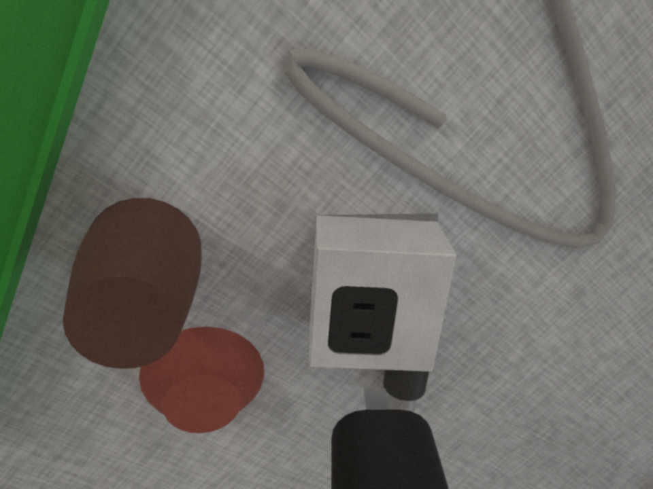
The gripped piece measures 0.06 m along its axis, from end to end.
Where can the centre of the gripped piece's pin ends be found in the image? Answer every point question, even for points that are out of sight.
[373, 408]
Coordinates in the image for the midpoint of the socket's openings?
[362, 322]
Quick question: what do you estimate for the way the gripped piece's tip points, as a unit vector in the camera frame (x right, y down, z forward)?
[0.00, -0.33, 0.94]
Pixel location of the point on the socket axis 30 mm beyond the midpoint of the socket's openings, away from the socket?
[370, 377]
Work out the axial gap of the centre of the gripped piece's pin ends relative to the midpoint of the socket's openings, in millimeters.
39 mm
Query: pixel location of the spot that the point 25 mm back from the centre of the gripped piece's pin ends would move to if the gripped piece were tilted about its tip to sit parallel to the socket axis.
[385, 481]
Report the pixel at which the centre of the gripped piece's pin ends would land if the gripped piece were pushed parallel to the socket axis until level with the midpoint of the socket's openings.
[362, 330]
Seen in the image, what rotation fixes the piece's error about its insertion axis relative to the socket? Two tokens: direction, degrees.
clockwise 4
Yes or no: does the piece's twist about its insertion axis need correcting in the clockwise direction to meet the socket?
Yes
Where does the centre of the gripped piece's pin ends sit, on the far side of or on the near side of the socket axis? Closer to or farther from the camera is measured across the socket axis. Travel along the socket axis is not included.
Far side
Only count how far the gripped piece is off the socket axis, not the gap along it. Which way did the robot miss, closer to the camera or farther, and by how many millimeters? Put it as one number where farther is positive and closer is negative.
+4 mm
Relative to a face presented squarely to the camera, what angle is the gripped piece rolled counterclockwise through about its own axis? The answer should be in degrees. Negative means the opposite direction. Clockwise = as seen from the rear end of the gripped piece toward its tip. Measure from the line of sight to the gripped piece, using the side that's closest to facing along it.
-9
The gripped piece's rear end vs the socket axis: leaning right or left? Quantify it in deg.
0 degrees
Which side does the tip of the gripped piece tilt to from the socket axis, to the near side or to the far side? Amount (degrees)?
Far side, 6 degrees
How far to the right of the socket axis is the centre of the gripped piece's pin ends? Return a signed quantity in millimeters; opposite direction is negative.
-1
